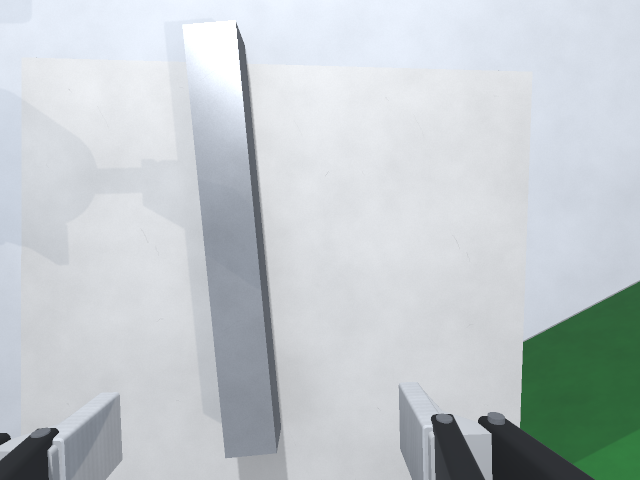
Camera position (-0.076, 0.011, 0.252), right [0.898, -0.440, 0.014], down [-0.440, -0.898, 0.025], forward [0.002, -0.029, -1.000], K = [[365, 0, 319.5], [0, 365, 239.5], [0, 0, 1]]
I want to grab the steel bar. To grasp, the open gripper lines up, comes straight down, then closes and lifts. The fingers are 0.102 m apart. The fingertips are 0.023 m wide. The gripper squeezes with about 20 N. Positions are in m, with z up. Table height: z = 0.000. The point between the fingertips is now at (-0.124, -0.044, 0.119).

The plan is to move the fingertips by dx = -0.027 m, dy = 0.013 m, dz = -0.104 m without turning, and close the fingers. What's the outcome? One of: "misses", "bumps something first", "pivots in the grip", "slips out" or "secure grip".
pivots in the grip

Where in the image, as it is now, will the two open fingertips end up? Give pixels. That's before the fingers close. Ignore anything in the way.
(159, 341) and (316, 336)

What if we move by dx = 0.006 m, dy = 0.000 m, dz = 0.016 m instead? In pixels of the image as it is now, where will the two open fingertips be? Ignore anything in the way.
(113, 443) and (428, 432)

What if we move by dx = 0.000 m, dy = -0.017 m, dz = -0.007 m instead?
(151, 456) and (414, 446)
